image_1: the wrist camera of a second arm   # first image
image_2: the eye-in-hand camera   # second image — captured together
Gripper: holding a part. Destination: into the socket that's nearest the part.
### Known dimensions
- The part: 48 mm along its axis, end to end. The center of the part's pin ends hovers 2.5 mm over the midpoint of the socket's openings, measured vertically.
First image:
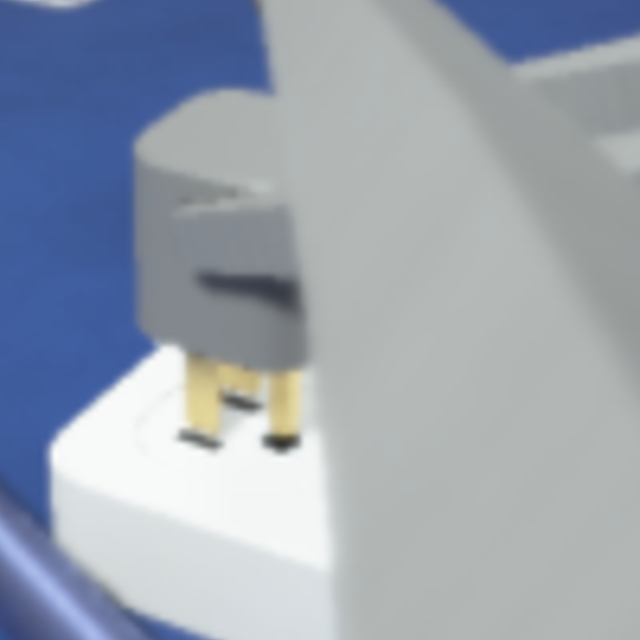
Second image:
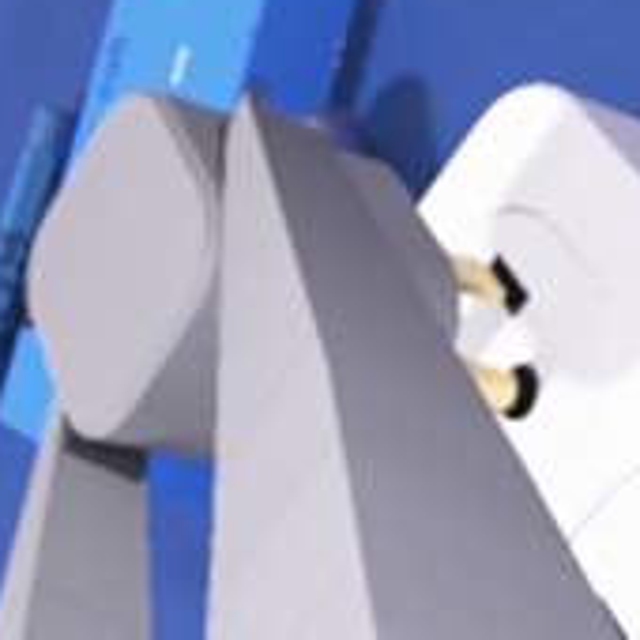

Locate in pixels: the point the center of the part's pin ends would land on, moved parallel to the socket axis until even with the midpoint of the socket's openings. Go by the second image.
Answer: [495, 358]
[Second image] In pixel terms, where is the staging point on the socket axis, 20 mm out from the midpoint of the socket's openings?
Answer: [356, 319]
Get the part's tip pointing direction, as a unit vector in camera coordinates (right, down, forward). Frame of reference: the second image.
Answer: [0.83, 0.25, 0.50]
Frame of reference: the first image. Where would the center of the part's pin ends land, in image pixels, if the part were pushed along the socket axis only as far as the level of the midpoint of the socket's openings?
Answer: [249, 431]
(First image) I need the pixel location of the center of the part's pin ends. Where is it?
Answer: [250, 418]
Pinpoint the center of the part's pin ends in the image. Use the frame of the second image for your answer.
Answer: [479, 354]
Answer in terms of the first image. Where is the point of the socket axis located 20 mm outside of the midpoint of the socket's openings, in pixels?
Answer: [250, 319]
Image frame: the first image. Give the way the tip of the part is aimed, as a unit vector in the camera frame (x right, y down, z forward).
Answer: [0.04, 0.89, 0.45]
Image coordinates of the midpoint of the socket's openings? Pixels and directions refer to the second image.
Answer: [494, 356]
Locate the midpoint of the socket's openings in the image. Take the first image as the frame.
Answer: [247, 430]
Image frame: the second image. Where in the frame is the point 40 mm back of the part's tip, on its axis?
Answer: [180, 274]
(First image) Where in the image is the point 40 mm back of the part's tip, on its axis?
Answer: [253, 186]
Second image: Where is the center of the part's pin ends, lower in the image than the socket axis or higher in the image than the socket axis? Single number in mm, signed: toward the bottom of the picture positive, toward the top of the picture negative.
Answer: +0.2
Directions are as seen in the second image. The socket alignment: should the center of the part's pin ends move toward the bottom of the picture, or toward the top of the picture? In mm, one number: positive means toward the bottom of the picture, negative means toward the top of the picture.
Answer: -0.2
